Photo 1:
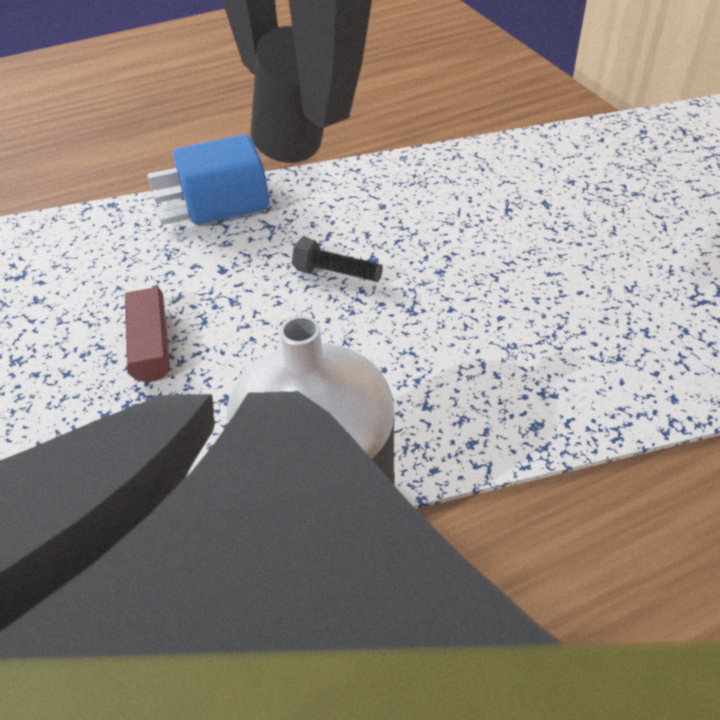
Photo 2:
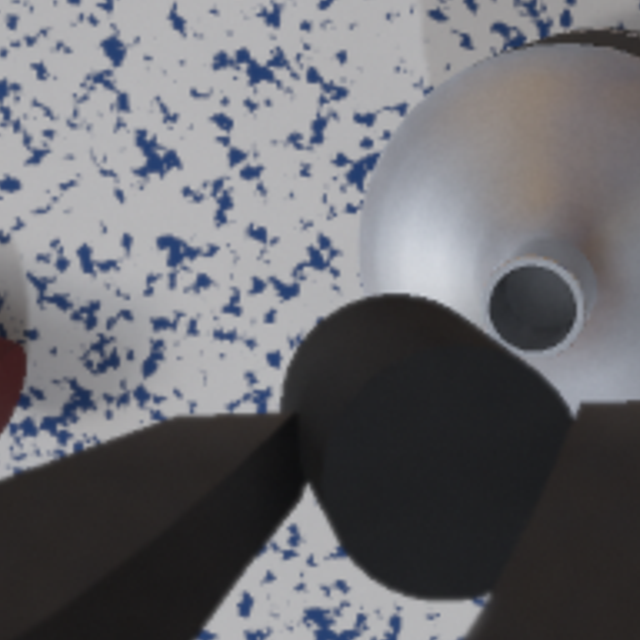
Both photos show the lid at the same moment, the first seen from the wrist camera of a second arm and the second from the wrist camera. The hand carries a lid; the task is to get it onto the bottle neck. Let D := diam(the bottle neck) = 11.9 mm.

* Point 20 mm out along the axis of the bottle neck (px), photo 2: [507, 347]
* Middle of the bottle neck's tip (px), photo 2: [532, 308]
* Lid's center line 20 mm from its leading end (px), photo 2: [443, 460]
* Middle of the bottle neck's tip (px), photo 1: [299, 329]
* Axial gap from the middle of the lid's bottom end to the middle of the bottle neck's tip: 59.9 mm

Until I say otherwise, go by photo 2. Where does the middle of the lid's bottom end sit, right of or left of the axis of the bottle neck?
Left
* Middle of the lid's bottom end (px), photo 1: [286, 135]
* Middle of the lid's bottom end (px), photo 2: [392, 401]

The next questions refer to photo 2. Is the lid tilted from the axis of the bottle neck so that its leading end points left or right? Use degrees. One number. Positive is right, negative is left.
-21

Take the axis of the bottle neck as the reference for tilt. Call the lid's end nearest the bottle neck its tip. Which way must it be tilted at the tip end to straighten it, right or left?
right

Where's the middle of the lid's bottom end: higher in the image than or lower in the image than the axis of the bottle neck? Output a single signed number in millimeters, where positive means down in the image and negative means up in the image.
-4.4

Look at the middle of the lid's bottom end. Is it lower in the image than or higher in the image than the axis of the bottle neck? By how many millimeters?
Higher, 4.4 mm
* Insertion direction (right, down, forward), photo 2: [0.01, -0.20, 0.98]
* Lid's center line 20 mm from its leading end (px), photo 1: [295, 70]
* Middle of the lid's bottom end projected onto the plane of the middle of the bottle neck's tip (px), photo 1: [308, 317]
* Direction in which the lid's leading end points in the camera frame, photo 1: [-0.18, 0.43, 0.88]
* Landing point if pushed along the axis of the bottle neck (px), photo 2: [503, 269]
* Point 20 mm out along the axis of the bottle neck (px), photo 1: [292, 277]
